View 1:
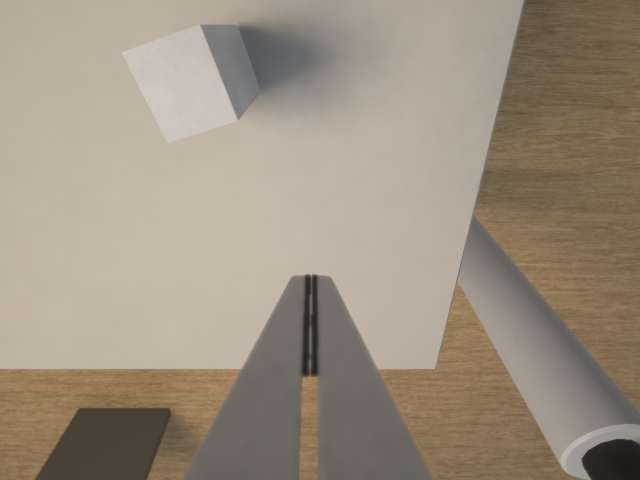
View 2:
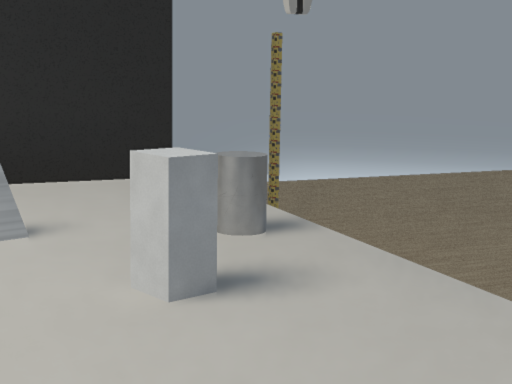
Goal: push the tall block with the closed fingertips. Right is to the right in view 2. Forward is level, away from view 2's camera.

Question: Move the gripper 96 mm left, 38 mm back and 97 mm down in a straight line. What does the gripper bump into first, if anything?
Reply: Nothing
